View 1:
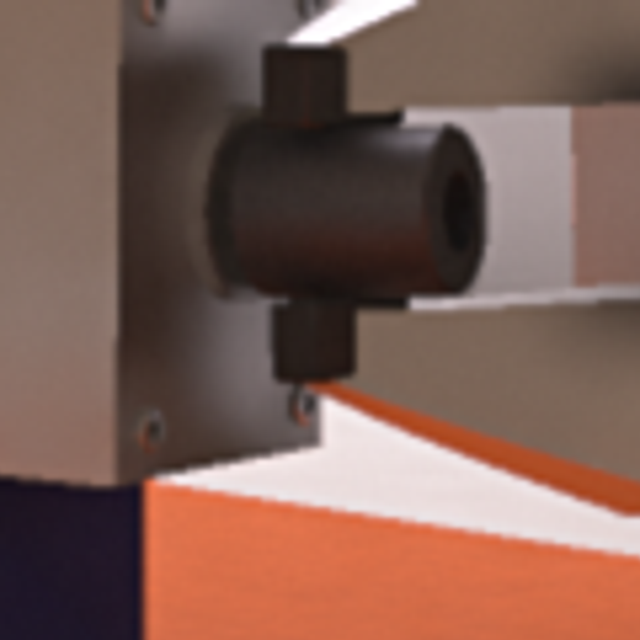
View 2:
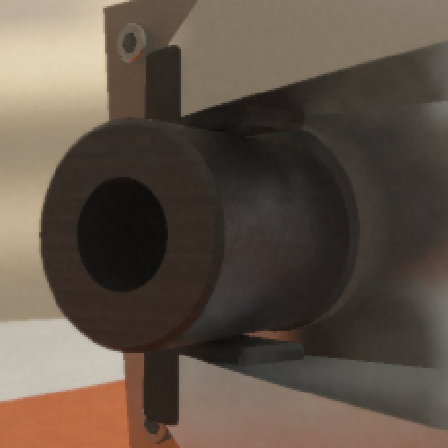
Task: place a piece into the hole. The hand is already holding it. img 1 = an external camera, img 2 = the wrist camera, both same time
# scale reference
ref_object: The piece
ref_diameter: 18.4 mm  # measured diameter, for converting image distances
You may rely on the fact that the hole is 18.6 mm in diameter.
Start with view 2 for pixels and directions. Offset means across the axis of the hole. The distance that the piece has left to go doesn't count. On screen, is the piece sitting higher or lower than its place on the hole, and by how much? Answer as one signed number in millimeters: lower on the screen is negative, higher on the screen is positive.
-1 mm
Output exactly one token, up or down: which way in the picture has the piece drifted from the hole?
down
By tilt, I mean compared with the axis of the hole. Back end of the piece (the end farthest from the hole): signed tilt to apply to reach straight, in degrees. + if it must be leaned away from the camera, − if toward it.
7°
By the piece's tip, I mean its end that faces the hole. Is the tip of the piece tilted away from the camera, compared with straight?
Yes
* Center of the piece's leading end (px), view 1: (267, 212)
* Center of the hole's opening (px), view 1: (254, 204)
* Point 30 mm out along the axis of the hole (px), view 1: (496, 225)
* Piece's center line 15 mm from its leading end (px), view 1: (394, 212)
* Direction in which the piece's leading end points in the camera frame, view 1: [-0.94, -0.07, 0.34]
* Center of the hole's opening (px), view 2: (267, 227)
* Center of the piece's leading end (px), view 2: (263, 235)
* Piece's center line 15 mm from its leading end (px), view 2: (176, 235)
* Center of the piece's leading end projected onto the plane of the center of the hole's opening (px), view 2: (271, 234)
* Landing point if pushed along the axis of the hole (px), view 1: (256, 211)
